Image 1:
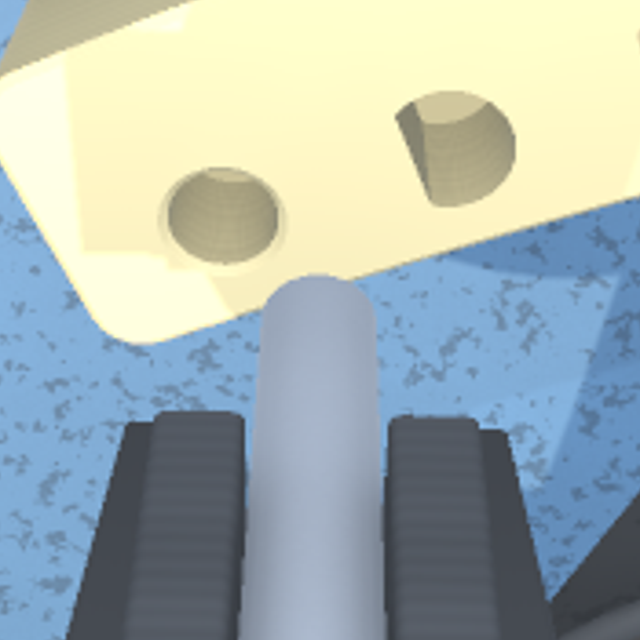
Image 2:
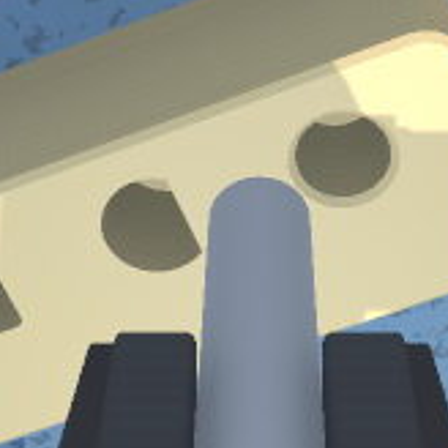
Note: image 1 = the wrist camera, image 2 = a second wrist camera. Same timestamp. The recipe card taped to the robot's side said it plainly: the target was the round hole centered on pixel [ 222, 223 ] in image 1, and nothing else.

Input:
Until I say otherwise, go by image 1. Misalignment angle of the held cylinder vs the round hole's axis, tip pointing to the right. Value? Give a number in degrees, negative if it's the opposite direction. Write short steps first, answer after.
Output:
Tip at (318, 322)
30 mm back along its center line: (314, 540)
If it were straight, that would be at (314, 540)
The difference has a component of 0.0 px to the right
At about 12.65 px/mm, that's 0.0 / 12.65 = 0.0 mm
Its rear end leans asin(0.0 / 30) = 0° that way
So: 0
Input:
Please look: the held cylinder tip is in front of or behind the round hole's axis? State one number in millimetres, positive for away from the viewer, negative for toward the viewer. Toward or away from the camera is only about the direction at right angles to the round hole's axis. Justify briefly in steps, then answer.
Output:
Image 1: tip at (318, 322), round hole at (222, 223)
Image 2: tip at (259, 220), round hole at (343, 159)
Let g be the gap along the axis, d the offset away from image 1's camera, and s the offset to the right in image 1
s ≈ 10.1 mm
In image 1 it looks 8.3 mm out along the axis: 0.52 g + 0.85 d - 0.05 s = 8.3
In image 2 it looks 5.4 mm out along the axis: 0.51 g - 0.84 d - 0.16 s = 5.4
Solving: g = 15.4 mm, d = 1.0 mm
So: 1.0
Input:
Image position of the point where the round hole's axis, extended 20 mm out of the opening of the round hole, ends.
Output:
(208, 336)
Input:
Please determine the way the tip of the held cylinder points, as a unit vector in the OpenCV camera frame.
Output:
[0.03, -0.72, 0.69]
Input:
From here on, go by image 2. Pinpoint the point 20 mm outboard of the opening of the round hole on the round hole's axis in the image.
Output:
(355, 258)
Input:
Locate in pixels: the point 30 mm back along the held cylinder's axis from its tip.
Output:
(259, 417)
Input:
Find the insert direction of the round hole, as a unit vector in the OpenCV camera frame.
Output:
[0.00, -0.36, 0.93]
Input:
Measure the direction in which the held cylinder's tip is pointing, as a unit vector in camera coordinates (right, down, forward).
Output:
[0.00, -0.36, 0.93]
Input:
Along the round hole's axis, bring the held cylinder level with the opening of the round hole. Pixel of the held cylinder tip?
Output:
(259, 148)
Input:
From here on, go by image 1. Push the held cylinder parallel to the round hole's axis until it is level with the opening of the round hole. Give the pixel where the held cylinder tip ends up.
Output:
(320, 237)
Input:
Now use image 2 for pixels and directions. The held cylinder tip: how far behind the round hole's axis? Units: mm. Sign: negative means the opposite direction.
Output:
-2.2
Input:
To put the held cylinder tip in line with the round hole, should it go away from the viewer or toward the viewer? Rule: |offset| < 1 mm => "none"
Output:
away
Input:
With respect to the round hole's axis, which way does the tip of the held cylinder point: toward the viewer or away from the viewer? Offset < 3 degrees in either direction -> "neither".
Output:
neither
